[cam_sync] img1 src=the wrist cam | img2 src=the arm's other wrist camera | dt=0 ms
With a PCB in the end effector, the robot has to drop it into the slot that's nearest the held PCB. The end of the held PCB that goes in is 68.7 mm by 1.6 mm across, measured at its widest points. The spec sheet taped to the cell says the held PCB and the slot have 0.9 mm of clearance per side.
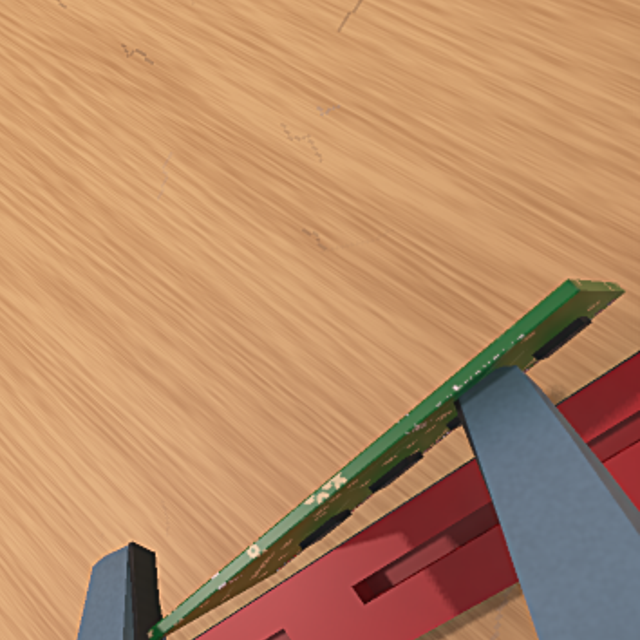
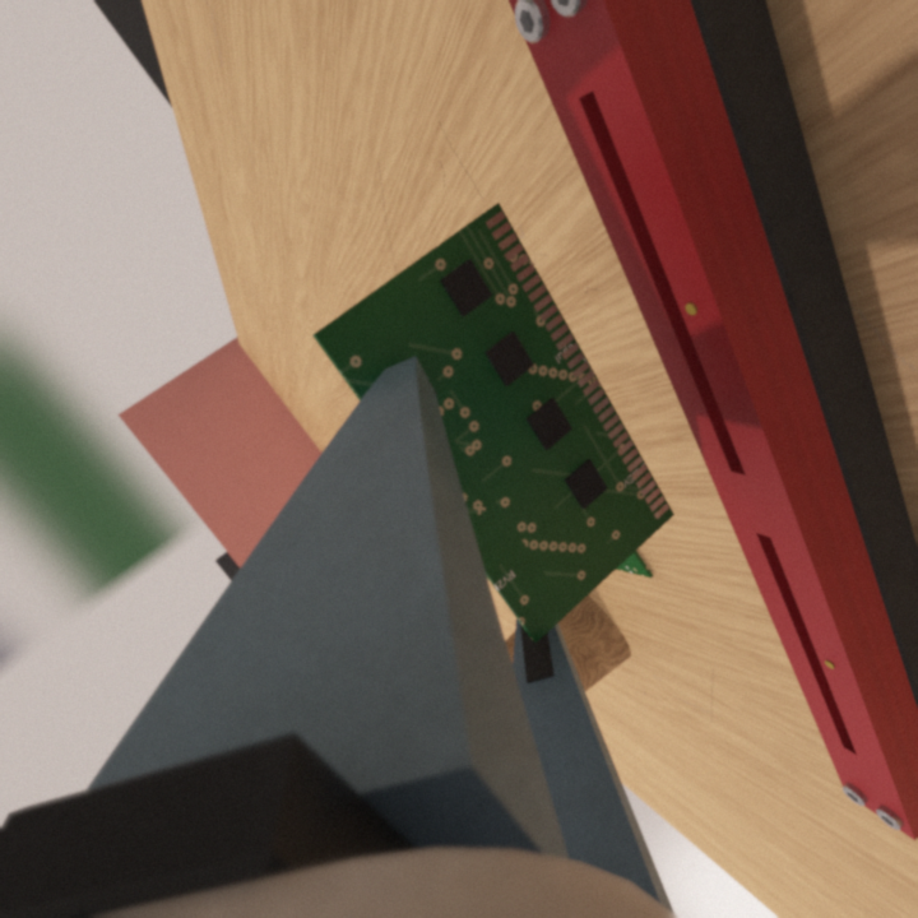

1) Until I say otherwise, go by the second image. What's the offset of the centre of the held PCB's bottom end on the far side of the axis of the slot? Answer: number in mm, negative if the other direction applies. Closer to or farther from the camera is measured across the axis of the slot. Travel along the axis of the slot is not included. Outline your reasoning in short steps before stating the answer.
The second image: leading end at (593,373), slot at (672,308)
The first image: leading end at (426,444), slot at (540,485)
Let g be the gap along the axis, d the offset away from the second image's camera, and s the offset downward in the second image
s ≈ 0.4 mm
In the second image it looks 17.3 mm out along the axis: 0.81 g + 0.58 d = 17.3
In the first image it looks -14.0 mm across the axis (down is positive): -0.96 d + 0.27 s = -14.0
Solving: g = 10.8 mm, d = 14.7 mm
Final answer: 14.7
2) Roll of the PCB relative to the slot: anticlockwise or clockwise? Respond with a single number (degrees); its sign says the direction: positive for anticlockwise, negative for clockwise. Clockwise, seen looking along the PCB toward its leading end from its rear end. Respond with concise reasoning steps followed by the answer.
Across its leading end, its midline runs from (501,210) to (669,508)
Matched to the slot, that would run from (508,207) to (660,505)
So it's rolled about 4° anticlockwise
Final answer: 4
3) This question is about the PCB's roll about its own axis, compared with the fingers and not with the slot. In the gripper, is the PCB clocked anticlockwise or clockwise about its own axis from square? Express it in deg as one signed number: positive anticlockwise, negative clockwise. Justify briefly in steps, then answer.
Across its leading end, its midline runs from (501,210) to (669,508)
Square in the fingers, that would run from (525,204) to (643,498)
So it's rolled about 13° anticlockwise
Final answer: 13
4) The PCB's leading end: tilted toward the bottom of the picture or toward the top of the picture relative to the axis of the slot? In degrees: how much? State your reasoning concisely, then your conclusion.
Leading end at (593,373)
30 mm back along its center line: (470,474)
If it were straight, that would be at (468,471)
The difference has a component of 4.0 px toward the bottom of the picture
At about 5.77 px/mm, that's 4.0 / 5.77 = 0.7 mm
Its rear end leans asin(0.7 / 30) = 1° that way, so its leading end points toward the top of the picture
Final answer: 1 degree up
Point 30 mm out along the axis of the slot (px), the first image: (497,524)
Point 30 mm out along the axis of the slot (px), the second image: (537,413)
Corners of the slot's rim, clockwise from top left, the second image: (578,98), (593,90), (745,475), (731,471)
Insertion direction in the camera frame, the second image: [0.77, -0.60, 0.23]
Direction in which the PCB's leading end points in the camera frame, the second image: [0.76, -0.62, 0.22]
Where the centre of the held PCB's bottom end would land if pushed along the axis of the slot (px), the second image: (634,340)
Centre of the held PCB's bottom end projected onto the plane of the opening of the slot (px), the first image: (445,436)
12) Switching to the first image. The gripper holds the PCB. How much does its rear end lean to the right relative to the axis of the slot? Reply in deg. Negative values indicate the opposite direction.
-1
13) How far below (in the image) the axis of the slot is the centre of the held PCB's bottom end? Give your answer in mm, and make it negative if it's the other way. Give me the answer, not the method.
-6.2
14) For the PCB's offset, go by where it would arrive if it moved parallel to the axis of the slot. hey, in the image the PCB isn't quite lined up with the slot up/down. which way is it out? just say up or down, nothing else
up
